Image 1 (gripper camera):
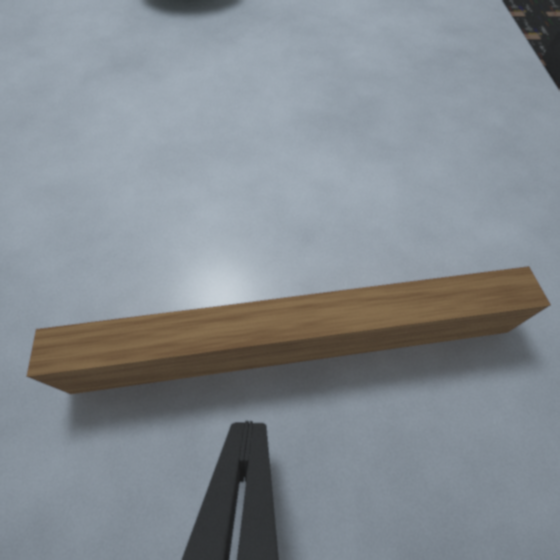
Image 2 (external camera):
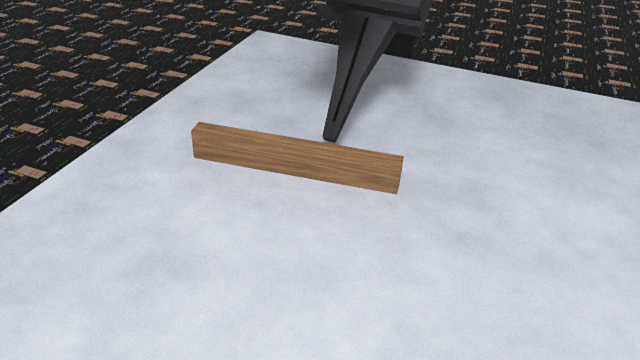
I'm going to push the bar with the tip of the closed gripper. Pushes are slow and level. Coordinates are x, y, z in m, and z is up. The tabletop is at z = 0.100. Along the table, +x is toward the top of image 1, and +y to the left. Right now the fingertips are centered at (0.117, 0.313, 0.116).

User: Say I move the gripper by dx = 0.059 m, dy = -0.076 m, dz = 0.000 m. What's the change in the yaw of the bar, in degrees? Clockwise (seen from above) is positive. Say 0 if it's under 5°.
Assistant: -12

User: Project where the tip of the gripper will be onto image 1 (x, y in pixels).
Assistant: (435, 279)

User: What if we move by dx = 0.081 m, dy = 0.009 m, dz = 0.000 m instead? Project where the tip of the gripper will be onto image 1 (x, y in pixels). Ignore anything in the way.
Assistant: (236, 236)

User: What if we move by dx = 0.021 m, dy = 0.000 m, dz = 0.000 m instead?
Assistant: (251, 370)
